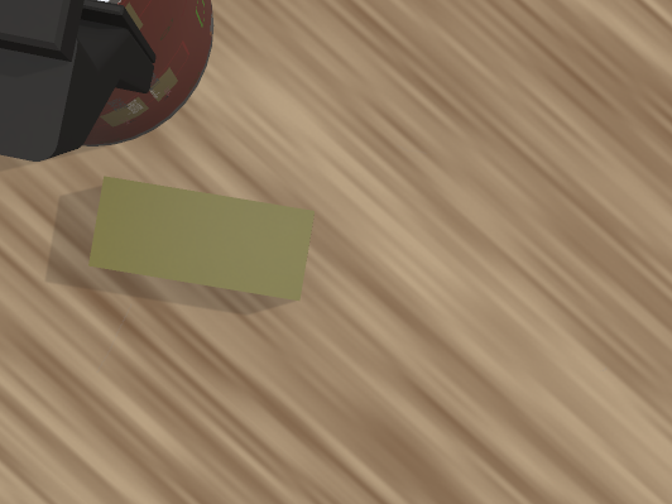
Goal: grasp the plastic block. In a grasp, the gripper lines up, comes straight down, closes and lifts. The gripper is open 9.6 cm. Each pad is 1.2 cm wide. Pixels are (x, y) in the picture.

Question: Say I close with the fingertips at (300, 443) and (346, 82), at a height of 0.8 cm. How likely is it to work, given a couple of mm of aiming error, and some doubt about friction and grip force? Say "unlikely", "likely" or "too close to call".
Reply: too close to call
